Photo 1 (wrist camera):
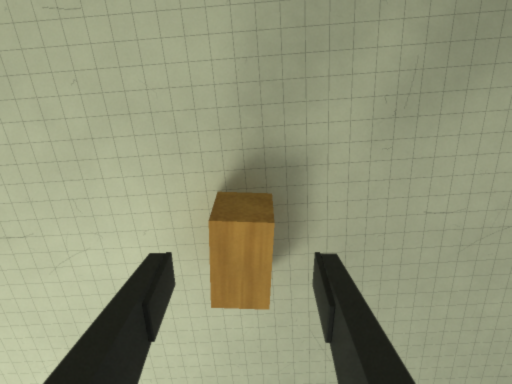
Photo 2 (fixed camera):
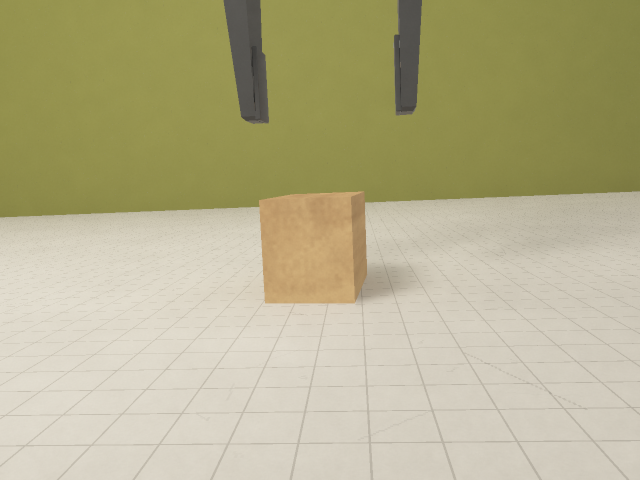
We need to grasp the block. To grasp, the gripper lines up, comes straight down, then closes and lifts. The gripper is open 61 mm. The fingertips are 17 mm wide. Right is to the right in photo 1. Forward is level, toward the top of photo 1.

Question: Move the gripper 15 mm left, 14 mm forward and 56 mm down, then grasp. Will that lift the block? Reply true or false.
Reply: false
